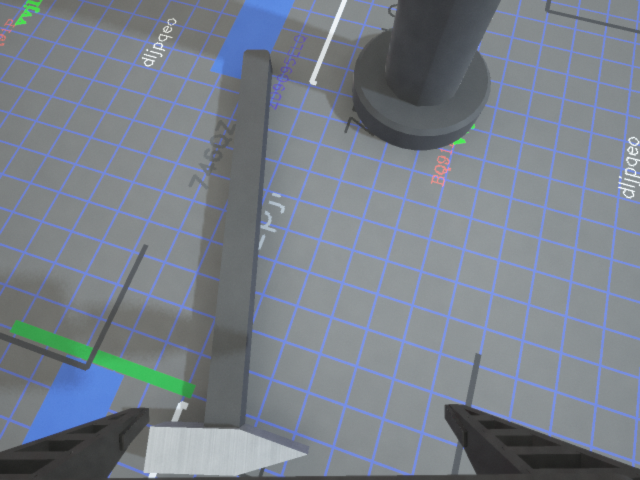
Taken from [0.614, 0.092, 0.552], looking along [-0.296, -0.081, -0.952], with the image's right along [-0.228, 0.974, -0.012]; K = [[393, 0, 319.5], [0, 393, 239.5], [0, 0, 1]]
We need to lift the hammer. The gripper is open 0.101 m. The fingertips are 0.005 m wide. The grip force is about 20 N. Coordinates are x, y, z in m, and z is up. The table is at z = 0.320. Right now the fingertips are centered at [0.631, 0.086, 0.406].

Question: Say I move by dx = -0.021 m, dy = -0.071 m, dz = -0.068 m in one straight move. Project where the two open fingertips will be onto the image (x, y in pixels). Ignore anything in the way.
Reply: [92, 326] and [280, 324]

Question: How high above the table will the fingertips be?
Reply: 0.017 m

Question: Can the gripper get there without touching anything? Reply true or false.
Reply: true
